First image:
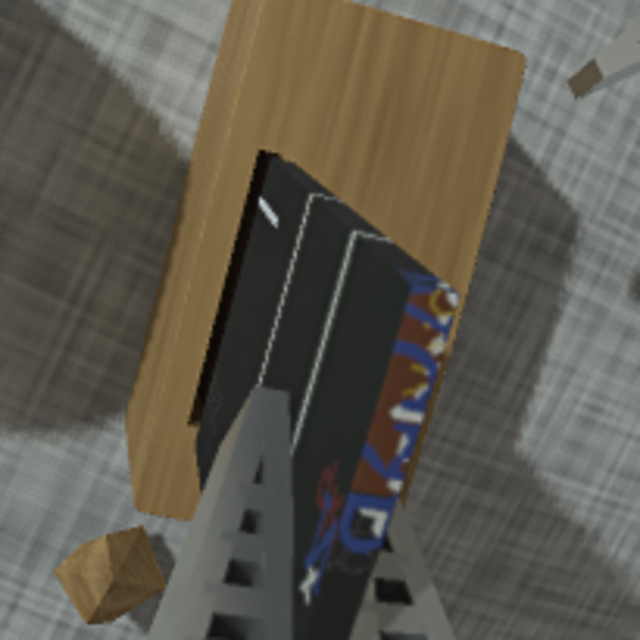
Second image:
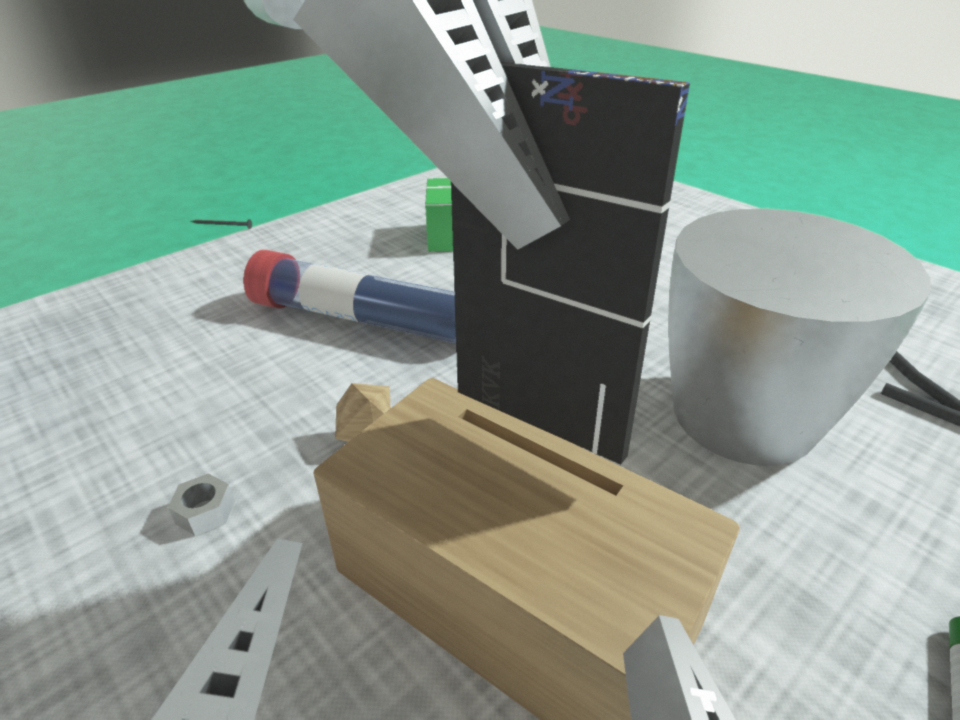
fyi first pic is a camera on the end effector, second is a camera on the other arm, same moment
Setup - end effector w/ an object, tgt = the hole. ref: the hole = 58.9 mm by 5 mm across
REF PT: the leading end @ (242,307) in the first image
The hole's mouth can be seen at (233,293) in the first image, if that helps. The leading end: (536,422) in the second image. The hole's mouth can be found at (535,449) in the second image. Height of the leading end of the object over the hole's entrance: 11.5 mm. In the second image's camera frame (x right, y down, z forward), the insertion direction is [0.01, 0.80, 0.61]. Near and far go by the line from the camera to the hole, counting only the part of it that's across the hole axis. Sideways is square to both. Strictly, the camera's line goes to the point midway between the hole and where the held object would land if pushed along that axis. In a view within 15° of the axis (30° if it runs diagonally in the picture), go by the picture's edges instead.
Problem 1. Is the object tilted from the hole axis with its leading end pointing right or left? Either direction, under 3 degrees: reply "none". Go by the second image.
none
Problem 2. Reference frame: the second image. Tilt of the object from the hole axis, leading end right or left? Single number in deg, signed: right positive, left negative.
0.4
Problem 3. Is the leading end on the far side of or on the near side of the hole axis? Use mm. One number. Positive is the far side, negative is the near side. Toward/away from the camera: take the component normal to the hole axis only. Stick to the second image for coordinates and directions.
0.0
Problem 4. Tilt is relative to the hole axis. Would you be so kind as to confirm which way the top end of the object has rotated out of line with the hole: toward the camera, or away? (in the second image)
Away
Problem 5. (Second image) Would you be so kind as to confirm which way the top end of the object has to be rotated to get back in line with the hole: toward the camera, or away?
Toward
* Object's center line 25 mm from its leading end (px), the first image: (257,347)
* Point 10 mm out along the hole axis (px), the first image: (241,305)
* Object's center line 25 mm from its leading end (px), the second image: (540,354)
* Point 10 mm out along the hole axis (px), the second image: (537,426)
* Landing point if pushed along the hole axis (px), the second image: (535,449)
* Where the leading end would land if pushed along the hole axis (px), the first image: (234,294)
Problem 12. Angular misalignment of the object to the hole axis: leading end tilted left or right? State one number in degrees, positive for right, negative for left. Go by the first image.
3.4
